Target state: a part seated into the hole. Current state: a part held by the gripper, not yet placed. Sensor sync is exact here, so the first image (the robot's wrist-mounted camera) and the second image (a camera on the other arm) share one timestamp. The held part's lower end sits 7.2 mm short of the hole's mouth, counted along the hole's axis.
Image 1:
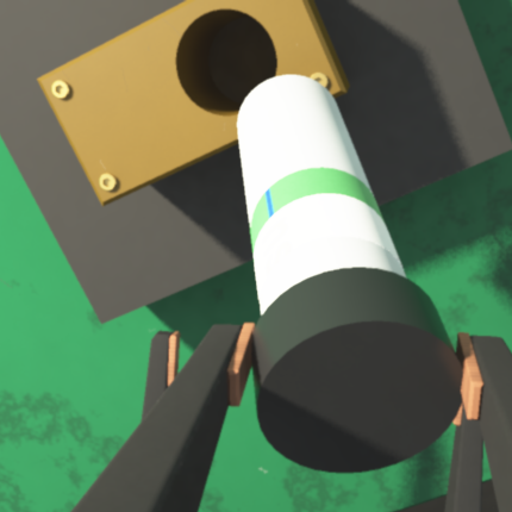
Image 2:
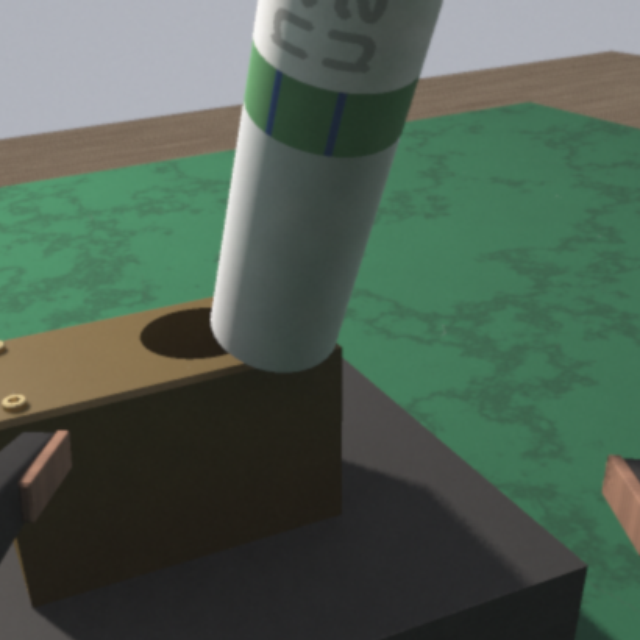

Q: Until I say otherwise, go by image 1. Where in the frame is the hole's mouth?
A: [226, 63]

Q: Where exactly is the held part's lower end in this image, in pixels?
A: [288, 123]

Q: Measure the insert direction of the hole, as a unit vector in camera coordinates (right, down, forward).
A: [0.12, -0.29, 0.95]

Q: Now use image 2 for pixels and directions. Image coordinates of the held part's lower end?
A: [273, 328]

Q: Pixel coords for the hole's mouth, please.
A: [199, 332]

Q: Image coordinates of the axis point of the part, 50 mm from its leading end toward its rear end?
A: [324, 109]

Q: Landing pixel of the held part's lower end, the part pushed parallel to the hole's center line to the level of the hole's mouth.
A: [274, 359]

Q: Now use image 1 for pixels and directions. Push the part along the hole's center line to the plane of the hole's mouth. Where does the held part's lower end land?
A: [291, 120]

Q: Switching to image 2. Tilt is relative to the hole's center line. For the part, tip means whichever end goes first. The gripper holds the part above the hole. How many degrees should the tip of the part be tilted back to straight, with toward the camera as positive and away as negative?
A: +20°

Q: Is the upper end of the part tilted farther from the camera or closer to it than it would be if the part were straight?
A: closer

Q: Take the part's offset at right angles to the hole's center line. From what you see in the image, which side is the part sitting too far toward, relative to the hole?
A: The right

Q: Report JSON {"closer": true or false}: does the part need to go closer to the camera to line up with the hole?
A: {"closer": false}

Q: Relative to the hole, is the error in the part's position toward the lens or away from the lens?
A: Toward the lens
